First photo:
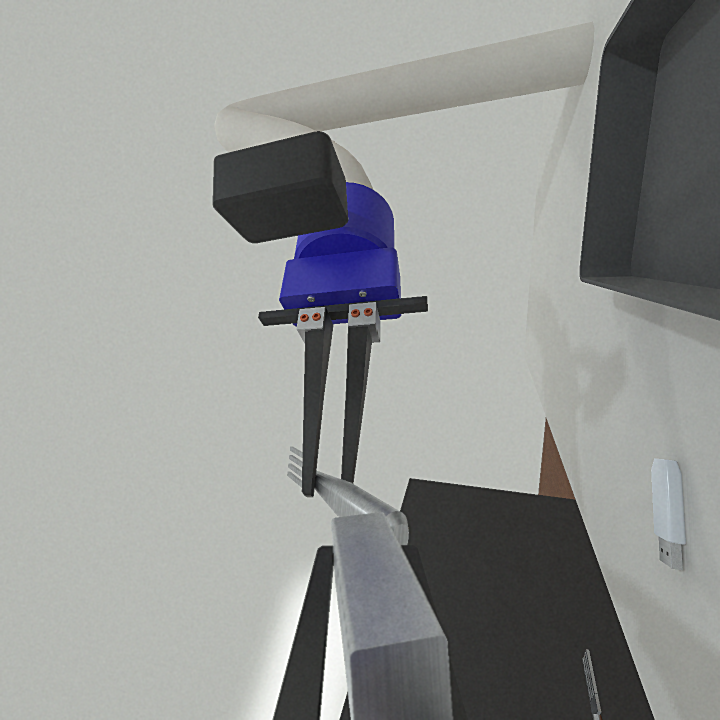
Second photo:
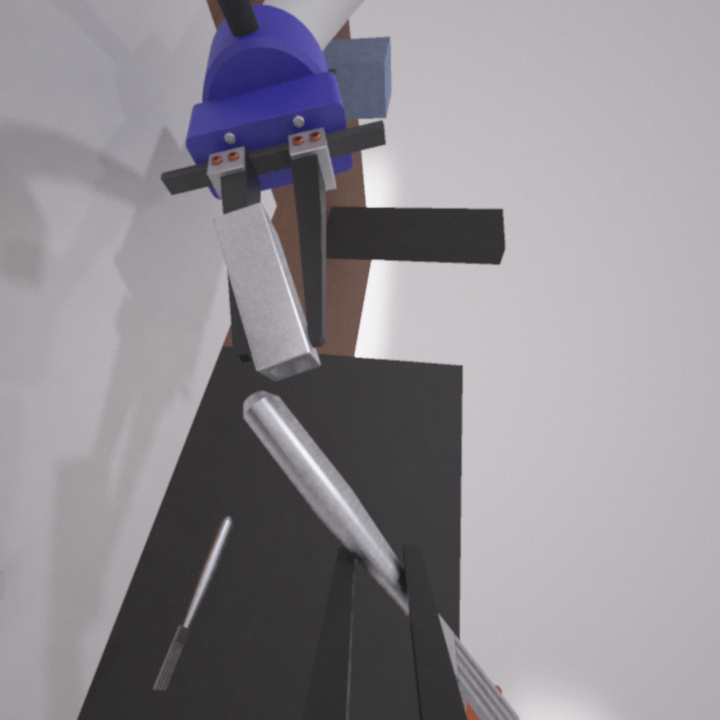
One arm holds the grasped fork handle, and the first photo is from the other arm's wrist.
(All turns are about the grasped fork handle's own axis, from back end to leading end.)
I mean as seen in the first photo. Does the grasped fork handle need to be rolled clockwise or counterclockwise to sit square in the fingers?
Counterclockwise
